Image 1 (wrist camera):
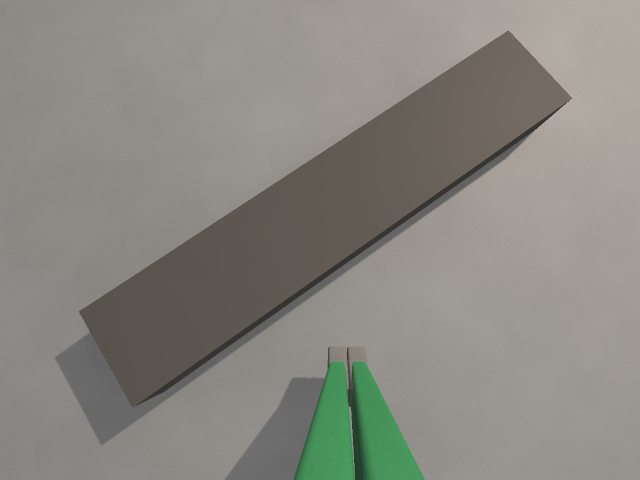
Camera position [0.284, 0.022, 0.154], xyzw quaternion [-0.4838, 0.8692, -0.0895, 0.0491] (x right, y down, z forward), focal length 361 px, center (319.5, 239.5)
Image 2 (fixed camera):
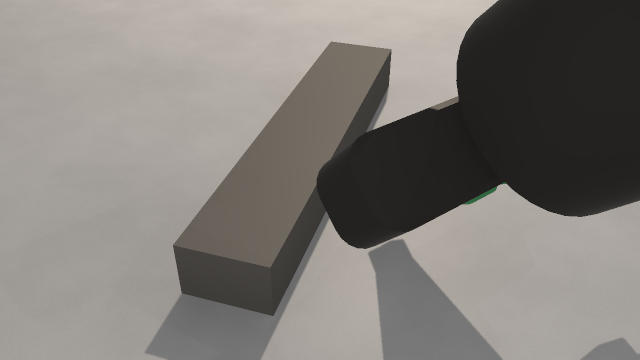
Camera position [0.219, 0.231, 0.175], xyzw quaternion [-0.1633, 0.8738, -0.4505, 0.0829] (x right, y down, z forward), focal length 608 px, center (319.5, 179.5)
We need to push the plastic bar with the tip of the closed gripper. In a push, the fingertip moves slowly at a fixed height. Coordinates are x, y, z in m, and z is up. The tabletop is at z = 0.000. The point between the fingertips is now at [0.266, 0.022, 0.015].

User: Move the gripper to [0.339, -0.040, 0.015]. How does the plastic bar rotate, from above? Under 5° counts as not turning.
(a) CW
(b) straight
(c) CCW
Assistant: c
